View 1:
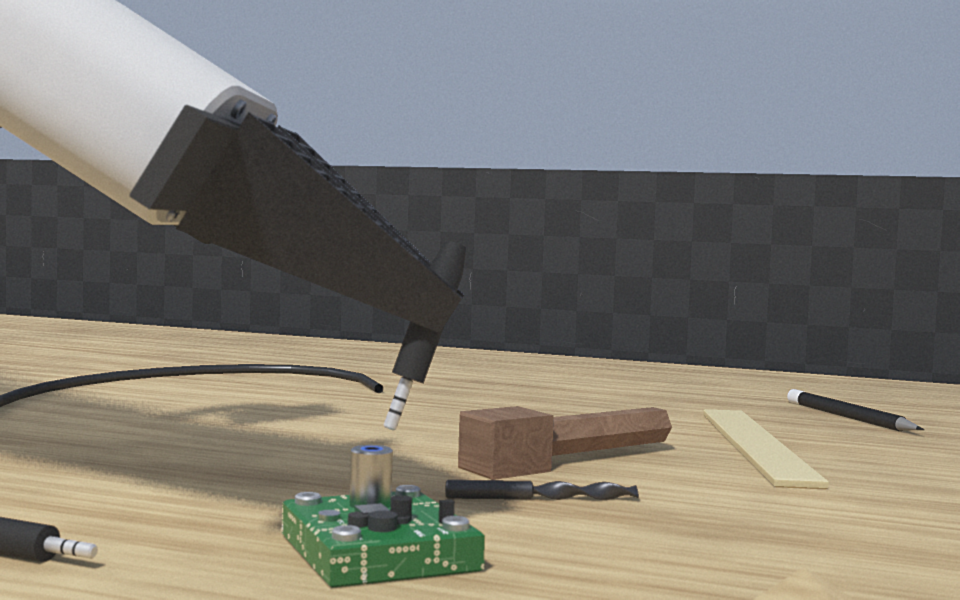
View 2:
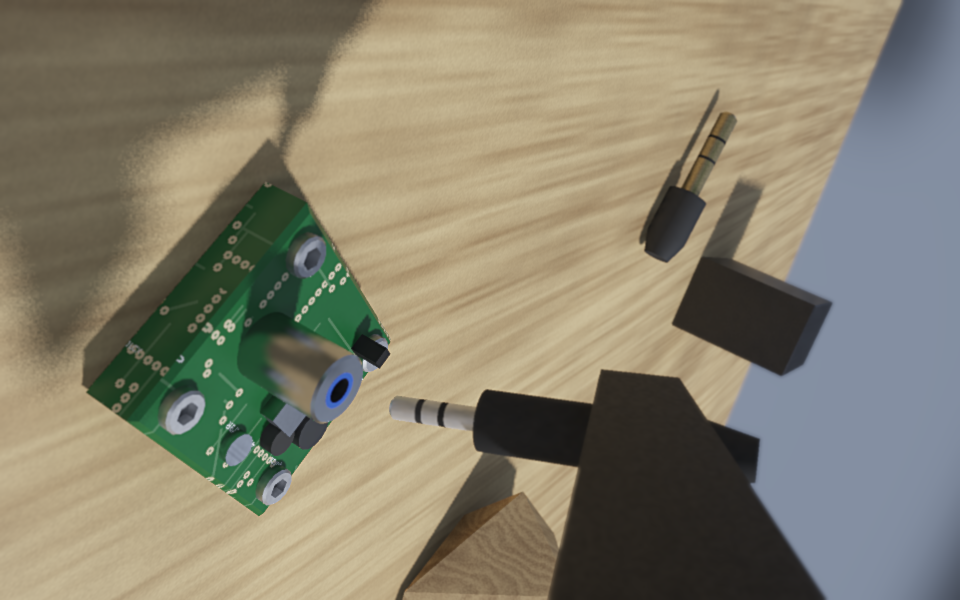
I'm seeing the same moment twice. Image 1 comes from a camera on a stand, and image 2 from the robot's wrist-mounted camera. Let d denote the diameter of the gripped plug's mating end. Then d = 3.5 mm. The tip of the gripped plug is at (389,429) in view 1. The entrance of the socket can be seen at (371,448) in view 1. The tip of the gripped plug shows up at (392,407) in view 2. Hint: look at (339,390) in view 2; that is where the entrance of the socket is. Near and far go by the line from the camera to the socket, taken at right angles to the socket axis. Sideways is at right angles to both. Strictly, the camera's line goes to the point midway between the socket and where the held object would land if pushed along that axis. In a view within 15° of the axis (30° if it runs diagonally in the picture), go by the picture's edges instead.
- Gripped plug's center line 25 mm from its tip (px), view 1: (421,338)
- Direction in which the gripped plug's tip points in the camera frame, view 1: [-0.33, 0.94, -0.11]
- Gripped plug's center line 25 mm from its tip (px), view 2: (558,431)
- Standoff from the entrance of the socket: 6 mm
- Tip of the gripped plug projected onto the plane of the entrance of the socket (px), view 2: (361,388)
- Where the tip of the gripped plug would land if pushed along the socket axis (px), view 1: (388,452)
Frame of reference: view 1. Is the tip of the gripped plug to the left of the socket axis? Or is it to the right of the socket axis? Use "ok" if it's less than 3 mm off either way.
Right
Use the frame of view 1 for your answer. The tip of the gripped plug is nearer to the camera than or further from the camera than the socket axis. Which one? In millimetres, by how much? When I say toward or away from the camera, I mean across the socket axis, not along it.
Nearer, 4 mm
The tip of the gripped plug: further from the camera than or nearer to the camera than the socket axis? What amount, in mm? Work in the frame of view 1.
Nearer, 4 mm
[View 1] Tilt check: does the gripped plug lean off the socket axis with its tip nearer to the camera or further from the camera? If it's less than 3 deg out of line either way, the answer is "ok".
Nearer
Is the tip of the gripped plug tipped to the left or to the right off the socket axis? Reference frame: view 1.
Left
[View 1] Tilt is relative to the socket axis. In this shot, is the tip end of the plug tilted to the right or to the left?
It's tilted to the left.
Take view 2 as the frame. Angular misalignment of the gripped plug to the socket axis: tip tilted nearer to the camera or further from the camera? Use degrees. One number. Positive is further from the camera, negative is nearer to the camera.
-2
